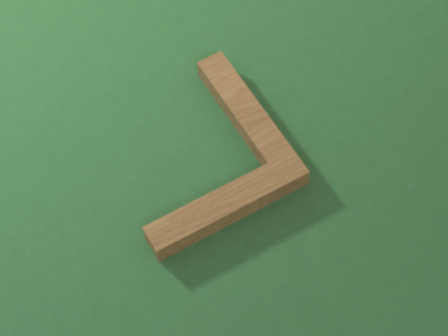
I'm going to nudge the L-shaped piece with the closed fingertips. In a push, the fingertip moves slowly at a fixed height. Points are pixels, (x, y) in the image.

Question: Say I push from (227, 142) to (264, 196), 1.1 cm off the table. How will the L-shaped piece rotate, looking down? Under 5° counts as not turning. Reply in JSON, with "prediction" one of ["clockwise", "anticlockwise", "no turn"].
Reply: {"prediction": "no turn"}
